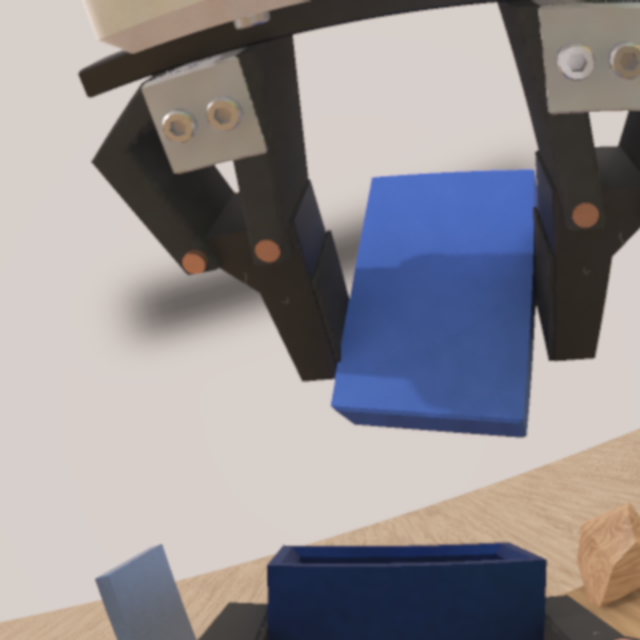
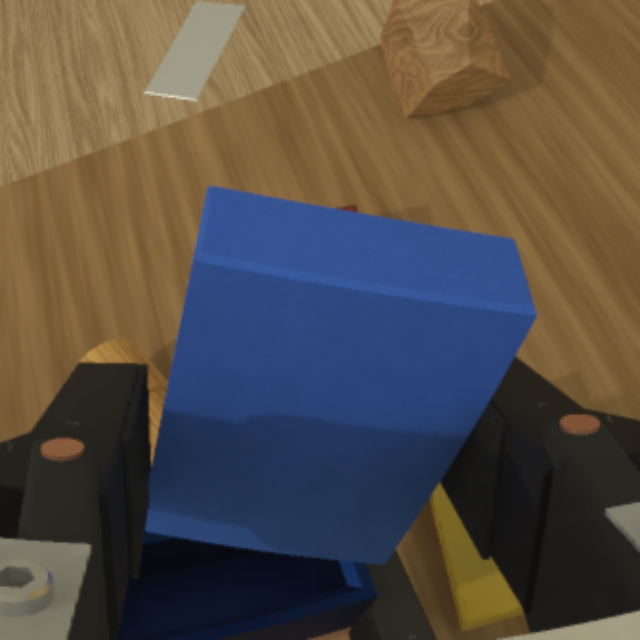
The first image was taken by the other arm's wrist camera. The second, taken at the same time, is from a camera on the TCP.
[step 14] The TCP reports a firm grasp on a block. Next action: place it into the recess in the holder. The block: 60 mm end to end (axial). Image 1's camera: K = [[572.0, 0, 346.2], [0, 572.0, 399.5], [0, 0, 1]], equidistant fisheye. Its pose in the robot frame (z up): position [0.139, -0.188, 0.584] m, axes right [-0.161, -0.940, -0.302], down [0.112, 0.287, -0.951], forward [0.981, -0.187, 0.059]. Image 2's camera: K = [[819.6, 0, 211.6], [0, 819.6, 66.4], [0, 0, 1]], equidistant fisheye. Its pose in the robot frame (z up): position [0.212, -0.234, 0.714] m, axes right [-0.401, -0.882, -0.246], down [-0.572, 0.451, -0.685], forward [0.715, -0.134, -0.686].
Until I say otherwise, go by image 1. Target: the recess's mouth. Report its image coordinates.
(403, 554)
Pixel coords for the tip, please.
(429, 424)
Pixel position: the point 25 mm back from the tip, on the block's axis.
(443, 314)
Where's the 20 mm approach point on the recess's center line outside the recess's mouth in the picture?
(403, 457)
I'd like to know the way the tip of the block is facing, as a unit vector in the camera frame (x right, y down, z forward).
[-0.16, 0.96, -0.24]
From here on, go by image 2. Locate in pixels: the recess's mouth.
(224, 569)
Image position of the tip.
(265, 517)
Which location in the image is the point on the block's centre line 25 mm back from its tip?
(302, 429)
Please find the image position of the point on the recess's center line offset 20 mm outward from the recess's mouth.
(230, 535)
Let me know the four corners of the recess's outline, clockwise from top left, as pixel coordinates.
(99, 548), (319, 500), (349, 582), (119, 636)
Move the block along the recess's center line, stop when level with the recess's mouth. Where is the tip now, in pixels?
(252, 564)
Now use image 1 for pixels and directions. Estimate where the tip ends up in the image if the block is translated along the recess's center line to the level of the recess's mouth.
(429, 553)
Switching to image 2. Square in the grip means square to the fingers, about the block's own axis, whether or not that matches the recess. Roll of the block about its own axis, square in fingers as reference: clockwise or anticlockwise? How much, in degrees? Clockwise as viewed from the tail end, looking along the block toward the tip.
6° clockwise
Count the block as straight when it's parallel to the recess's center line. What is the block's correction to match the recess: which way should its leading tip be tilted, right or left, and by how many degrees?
Right, 5 degrees
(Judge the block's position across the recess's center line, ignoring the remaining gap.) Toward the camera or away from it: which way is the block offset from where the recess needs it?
Away
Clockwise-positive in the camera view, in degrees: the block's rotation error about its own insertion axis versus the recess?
21°
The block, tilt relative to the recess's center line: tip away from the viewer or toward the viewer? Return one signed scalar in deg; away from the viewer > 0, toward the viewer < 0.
-11
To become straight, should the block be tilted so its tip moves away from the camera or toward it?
It should be tilted so its tip moves away from the camera.
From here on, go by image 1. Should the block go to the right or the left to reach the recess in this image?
The left
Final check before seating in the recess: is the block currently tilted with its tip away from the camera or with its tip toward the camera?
It is tilted with its tip 9° toward the camera.
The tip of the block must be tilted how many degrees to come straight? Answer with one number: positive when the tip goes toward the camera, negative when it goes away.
-9°
